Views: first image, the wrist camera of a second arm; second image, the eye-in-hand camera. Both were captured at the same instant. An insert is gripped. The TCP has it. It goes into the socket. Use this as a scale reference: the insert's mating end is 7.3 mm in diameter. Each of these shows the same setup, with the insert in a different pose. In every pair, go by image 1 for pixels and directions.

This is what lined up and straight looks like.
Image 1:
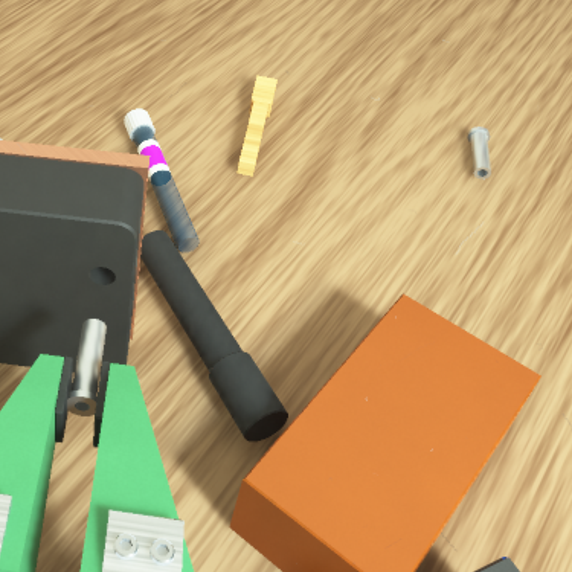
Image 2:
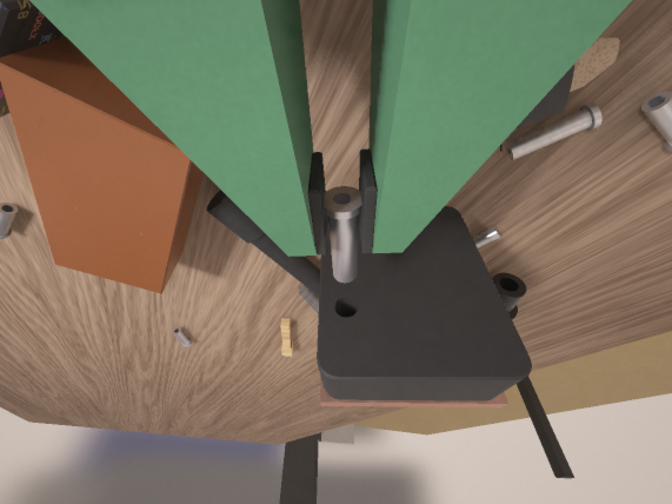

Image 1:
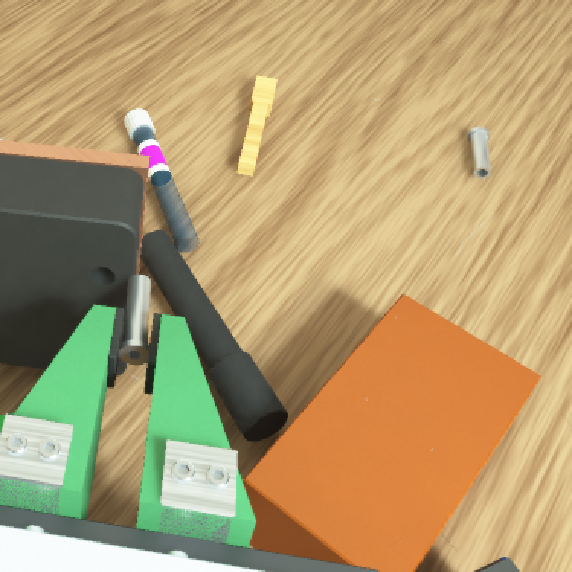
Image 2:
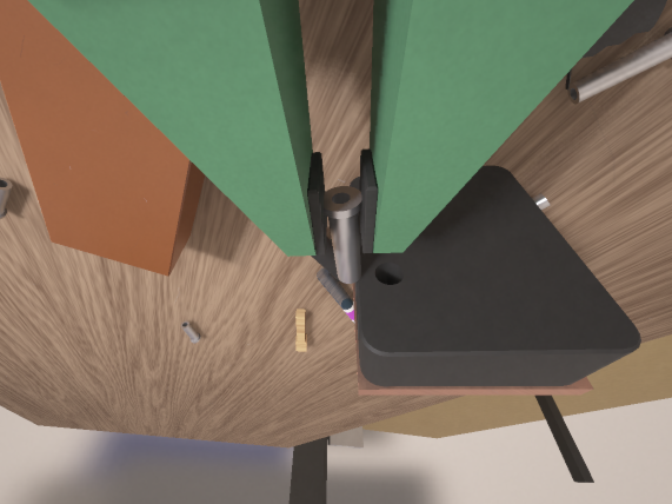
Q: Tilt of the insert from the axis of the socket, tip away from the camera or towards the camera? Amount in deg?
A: towards, 1°
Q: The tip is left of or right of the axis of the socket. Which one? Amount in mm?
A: right, 12 mm
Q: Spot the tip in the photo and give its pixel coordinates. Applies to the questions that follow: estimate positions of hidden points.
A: (139, 281)

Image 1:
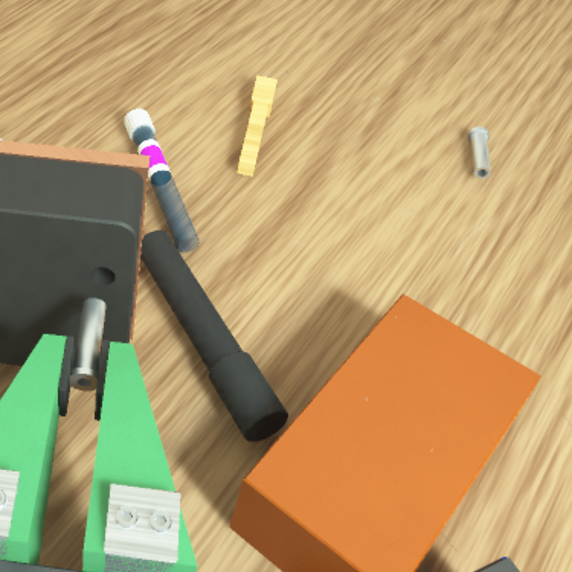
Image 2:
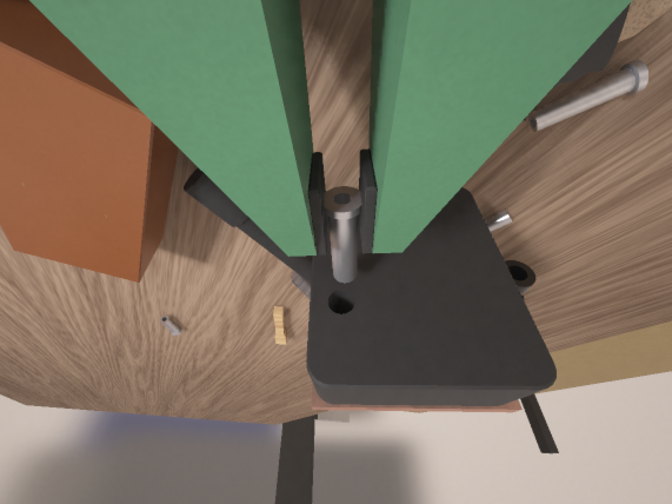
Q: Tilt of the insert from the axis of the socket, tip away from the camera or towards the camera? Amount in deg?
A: towards, 3°
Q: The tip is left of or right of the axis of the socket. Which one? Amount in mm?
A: left, 1 mm
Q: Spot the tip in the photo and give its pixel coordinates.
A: (94, 304)

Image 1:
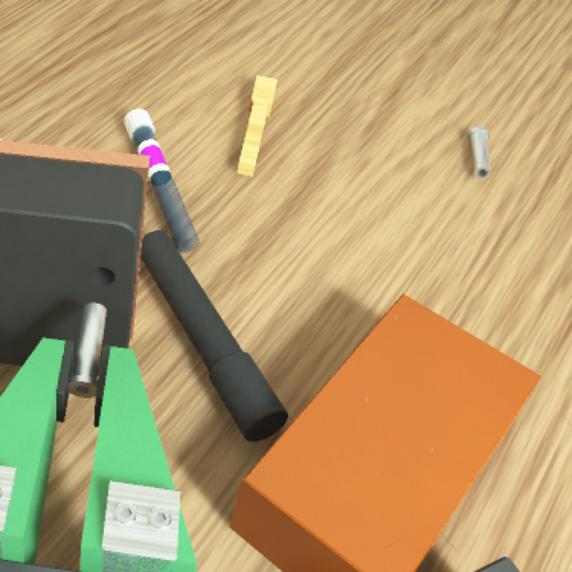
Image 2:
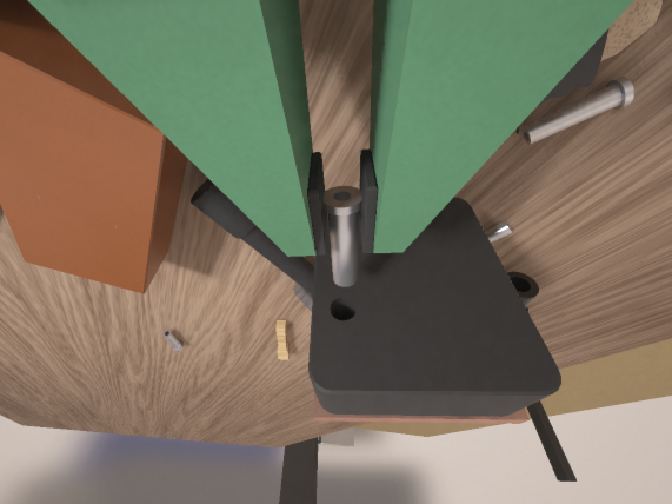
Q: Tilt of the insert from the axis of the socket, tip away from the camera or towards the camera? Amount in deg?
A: towards, 6°
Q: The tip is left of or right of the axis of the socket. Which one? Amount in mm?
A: left, 1 mm
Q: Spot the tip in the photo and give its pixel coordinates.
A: (95, 309)

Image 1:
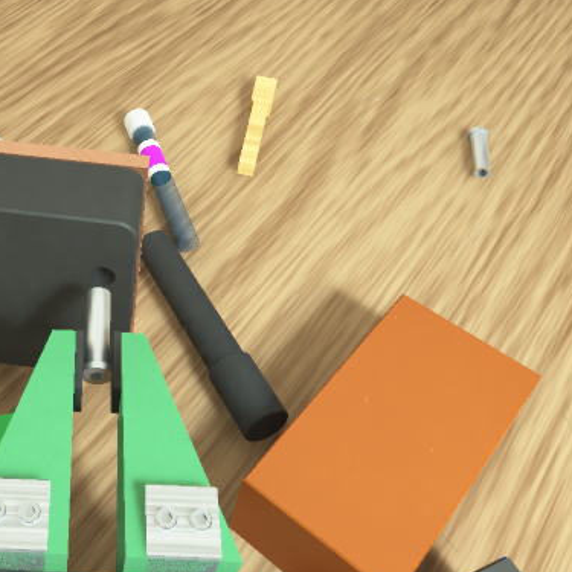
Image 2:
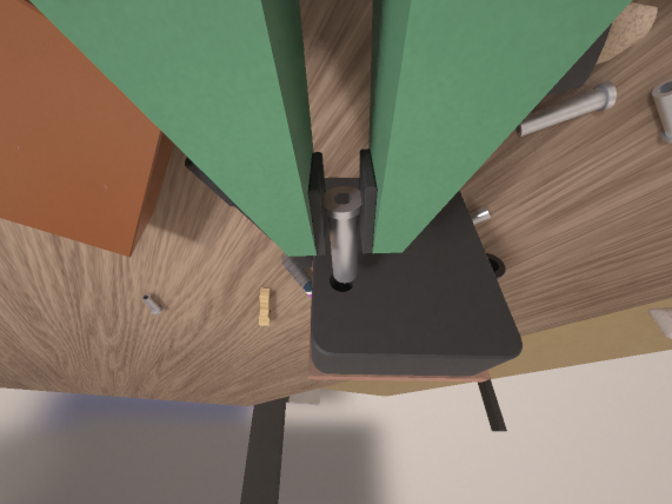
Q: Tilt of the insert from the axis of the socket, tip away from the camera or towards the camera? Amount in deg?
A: towards, 6°
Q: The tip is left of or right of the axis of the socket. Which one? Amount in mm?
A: 0 mm
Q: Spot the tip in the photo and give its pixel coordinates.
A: (98, 294)
